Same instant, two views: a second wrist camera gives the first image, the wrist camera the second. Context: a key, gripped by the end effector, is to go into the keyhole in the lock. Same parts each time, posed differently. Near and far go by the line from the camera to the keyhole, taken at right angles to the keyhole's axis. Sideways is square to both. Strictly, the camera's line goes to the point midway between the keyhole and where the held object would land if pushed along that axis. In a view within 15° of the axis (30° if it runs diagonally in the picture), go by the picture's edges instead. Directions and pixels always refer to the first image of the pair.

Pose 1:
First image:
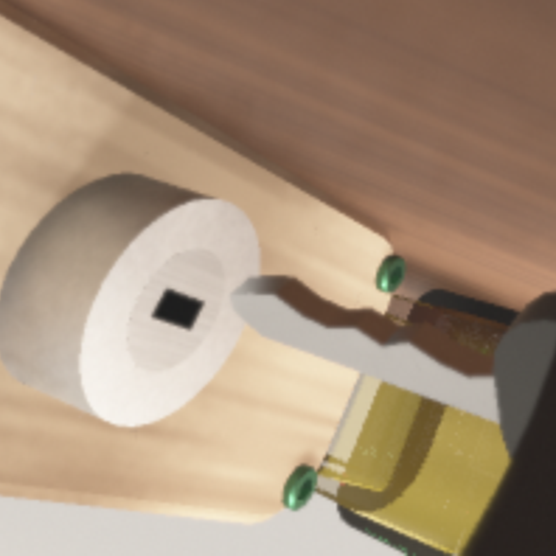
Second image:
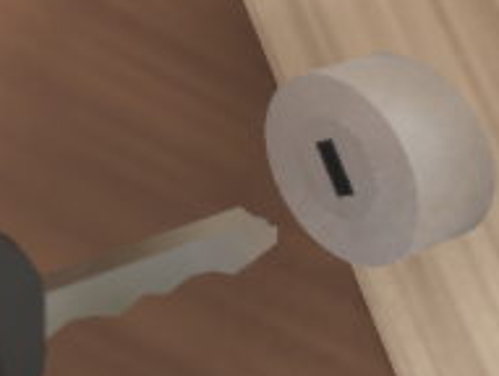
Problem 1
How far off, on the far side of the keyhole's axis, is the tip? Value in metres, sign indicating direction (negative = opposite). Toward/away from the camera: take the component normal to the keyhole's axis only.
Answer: -0.0040

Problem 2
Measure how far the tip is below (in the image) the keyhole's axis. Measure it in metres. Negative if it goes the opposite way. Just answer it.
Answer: -0.0032

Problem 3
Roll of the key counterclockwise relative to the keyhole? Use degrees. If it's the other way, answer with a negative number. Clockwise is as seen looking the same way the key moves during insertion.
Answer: -36

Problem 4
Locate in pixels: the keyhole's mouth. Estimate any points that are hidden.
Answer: (178, 309)

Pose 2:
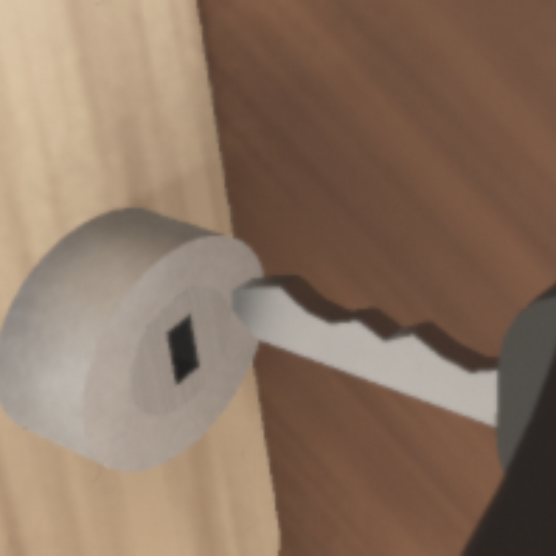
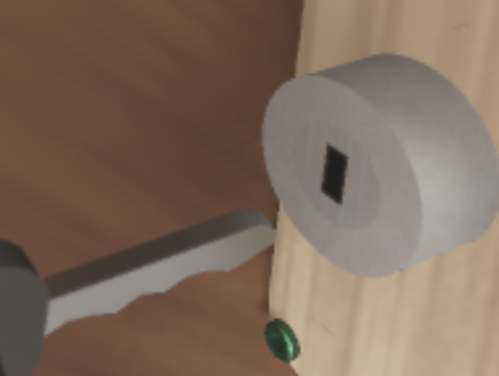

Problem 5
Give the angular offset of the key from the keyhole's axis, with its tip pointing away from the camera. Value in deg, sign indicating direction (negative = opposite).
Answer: 0

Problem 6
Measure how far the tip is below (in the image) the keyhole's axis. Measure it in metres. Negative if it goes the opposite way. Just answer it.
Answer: -0.0063

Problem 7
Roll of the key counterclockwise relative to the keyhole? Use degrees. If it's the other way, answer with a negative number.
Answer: -9

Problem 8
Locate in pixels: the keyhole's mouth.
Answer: (182, 349)

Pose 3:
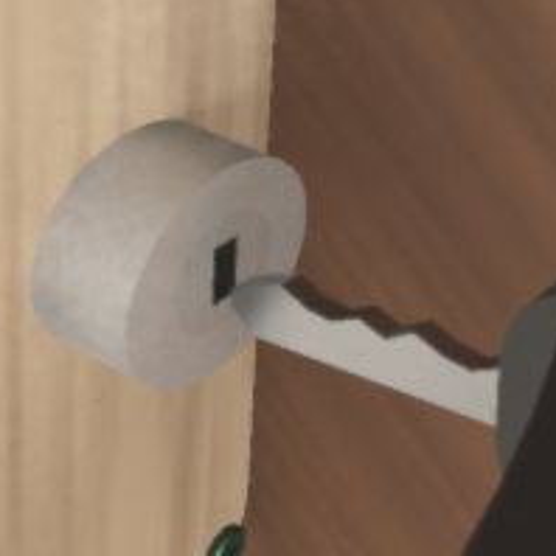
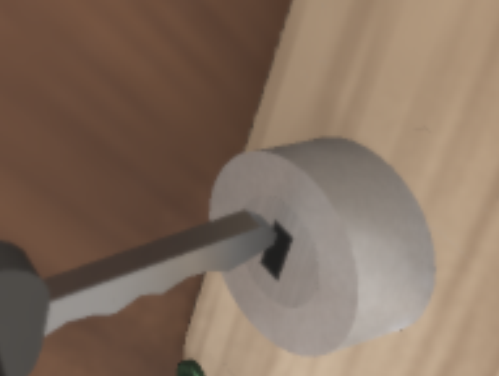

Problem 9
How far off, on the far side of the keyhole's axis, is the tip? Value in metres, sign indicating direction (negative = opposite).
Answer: 0.0024

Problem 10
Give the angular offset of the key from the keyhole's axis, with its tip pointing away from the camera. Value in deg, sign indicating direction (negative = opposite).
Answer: 5

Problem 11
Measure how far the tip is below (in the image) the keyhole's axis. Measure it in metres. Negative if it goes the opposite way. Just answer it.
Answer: 0.0009

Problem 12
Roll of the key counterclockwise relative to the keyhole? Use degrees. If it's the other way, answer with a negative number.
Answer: -4

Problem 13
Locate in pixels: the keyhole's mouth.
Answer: (224, 270)

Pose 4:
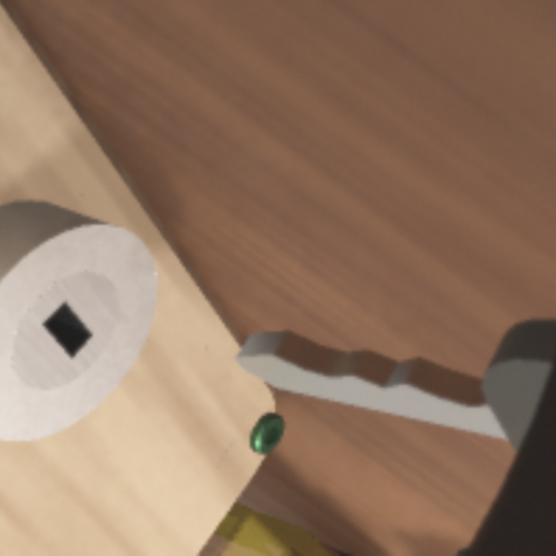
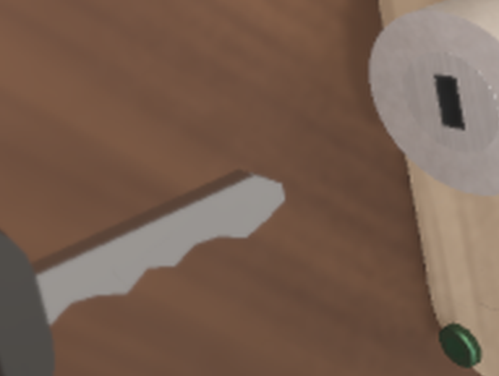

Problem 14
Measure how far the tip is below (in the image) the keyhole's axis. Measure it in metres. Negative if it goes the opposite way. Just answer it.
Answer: -0.0043

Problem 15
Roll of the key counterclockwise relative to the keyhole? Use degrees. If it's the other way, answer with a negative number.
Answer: -1

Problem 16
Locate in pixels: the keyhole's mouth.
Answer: (68, 329)

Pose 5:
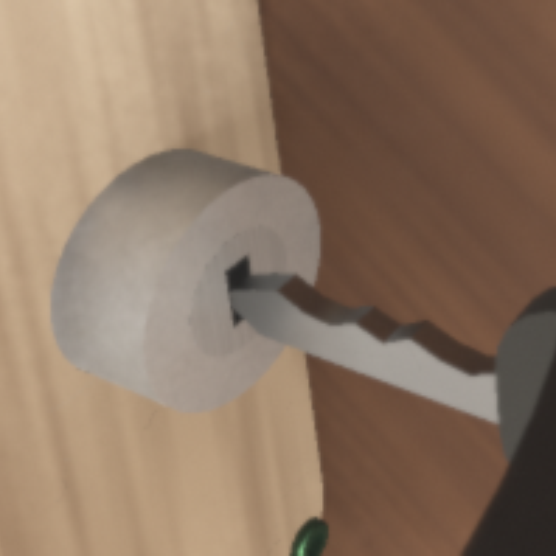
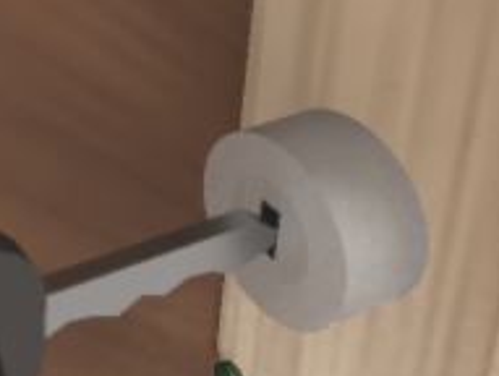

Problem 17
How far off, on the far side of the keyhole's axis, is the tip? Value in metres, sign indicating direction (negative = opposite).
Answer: 0.0000

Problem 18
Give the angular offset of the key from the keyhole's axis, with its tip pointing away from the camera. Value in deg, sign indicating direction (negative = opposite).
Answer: 0

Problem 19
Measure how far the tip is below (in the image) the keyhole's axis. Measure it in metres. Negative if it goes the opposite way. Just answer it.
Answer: 0.0000

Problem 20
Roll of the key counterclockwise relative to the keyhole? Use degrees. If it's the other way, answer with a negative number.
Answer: 0

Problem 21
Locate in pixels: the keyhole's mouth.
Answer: (240, 290)
